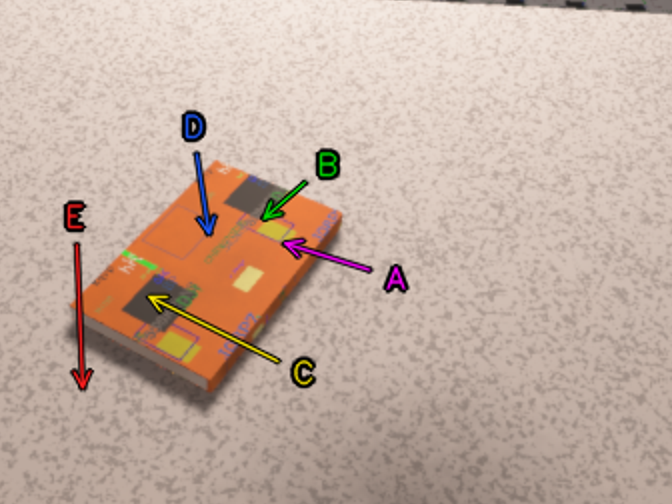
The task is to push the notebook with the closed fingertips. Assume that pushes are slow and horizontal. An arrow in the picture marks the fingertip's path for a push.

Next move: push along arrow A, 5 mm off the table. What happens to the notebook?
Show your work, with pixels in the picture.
The push goes from (369, 269) to (285, 243).
In the picture, it goes mostly left.
The center of mass is at (213, 263).
The push's line passes above the center of mass.
Pushing left, above the center of mass, turns it counterclockwise.
Answer: It slides, and turns counterclockwise by about 15° (seen from above).
